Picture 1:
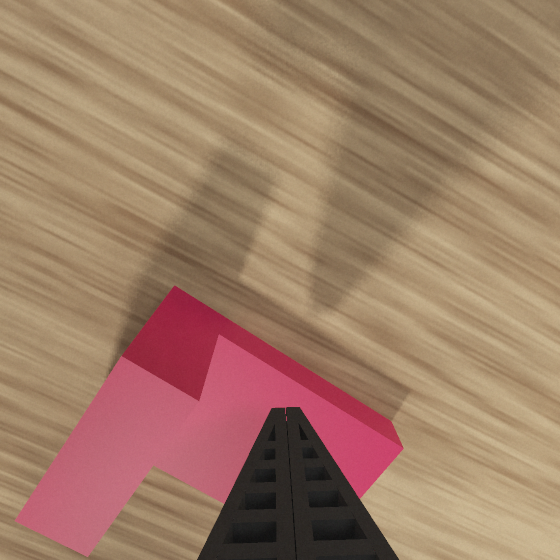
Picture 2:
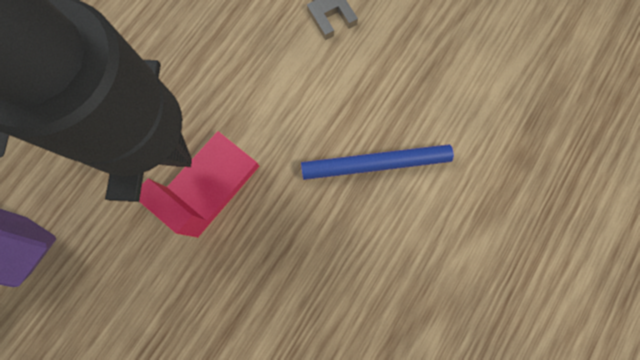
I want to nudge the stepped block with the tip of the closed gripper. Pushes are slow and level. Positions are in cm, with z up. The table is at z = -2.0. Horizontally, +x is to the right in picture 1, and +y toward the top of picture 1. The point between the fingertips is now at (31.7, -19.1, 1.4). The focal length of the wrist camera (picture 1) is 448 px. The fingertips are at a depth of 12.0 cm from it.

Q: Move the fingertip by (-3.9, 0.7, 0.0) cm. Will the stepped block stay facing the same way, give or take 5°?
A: No
